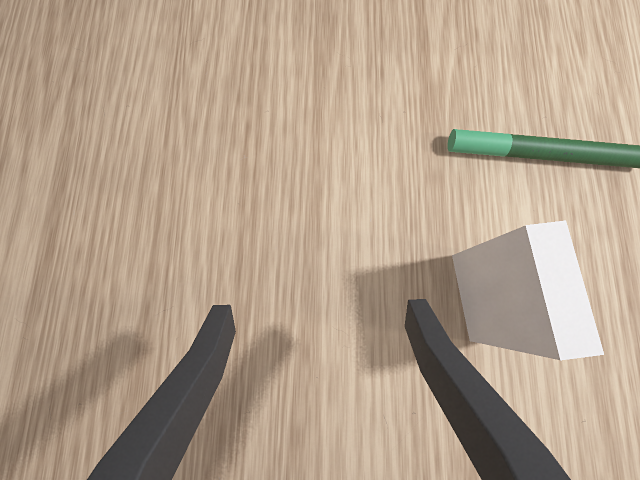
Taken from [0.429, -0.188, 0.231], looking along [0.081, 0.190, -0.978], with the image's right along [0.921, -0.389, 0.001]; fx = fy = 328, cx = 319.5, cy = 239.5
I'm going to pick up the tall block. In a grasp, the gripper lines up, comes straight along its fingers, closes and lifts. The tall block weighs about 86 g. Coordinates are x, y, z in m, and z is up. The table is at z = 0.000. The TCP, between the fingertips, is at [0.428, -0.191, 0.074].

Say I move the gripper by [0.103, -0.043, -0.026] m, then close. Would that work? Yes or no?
Yes

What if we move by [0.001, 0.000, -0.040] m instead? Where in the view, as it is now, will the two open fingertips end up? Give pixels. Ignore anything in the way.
[253, 315] and [390, 311]

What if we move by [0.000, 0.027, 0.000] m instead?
[214, 266] and [381, 261]

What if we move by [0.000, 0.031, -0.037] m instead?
[232, 268] and [367, 264]

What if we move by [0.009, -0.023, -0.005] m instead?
[272, 357] and [443, 352]
